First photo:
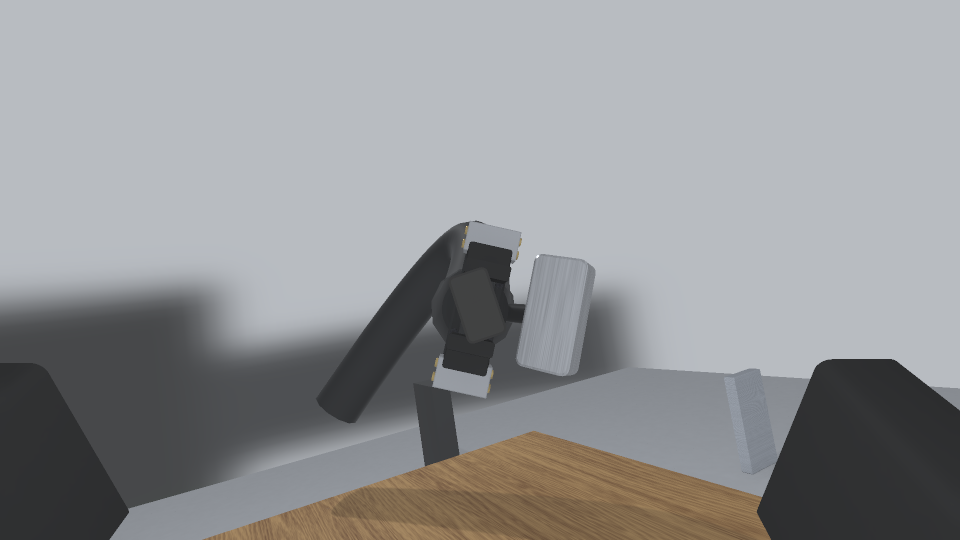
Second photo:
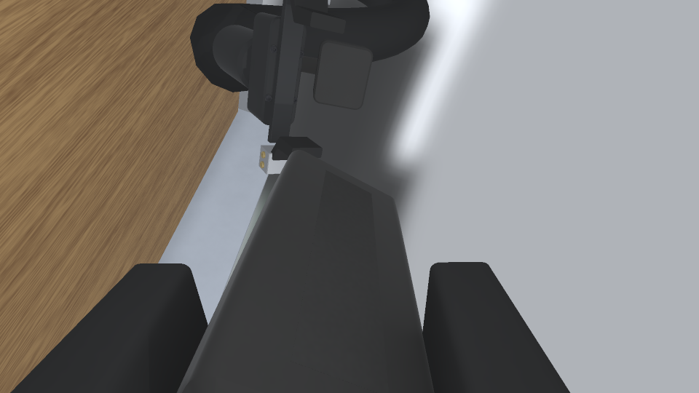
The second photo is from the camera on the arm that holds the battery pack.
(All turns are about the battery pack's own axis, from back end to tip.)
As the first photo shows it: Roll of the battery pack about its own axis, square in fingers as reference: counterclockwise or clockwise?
counterclockwise

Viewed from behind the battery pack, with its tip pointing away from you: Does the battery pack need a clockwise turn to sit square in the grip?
no

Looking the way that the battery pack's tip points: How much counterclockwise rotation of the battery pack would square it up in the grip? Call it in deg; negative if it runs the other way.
30.8
